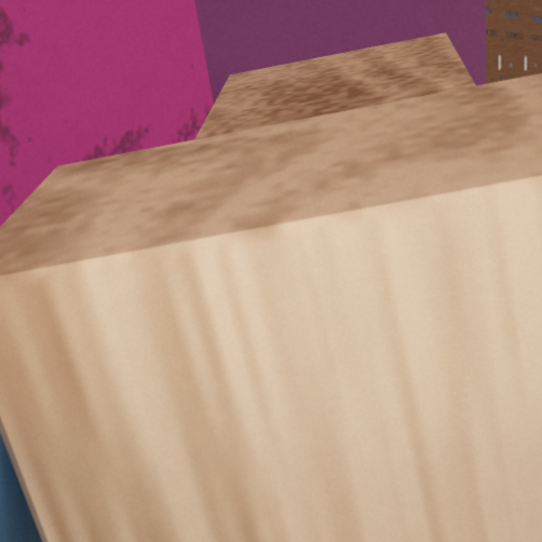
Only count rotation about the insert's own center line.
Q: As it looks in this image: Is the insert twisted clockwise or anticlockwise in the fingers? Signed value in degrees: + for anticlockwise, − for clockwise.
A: 11

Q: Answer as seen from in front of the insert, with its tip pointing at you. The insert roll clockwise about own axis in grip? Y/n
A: yes

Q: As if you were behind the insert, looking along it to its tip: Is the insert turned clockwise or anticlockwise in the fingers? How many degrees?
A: 11° anticlockwise
